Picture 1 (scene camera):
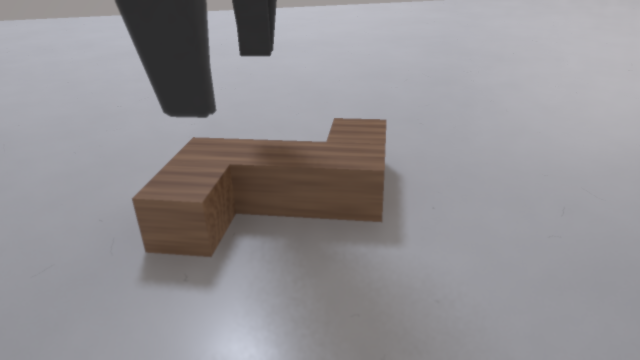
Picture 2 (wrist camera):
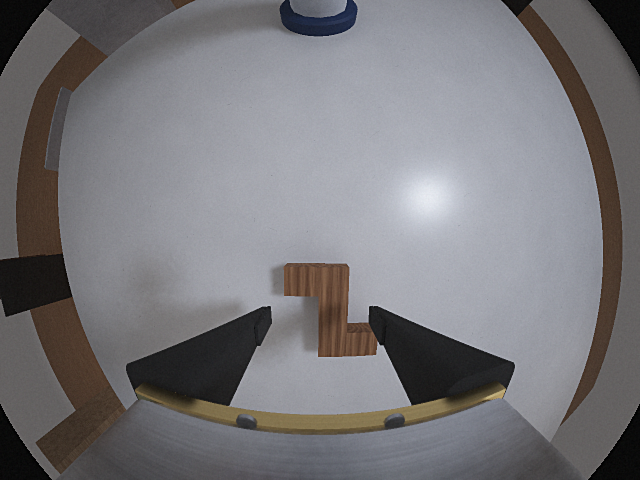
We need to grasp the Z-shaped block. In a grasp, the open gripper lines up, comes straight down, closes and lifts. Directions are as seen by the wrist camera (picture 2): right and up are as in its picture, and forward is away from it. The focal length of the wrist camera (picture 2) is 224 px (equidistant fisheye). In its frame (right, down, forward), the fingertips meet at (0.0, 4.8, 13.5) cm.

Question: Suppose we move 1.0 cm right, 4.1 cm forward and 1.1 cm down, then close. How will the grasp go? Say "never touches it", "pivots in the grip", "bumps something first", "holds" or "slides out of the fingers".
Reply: holds

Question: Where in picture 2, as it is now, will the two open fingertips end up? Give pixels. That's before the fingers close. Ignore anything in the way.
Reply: (294, 311) and (369, 309)
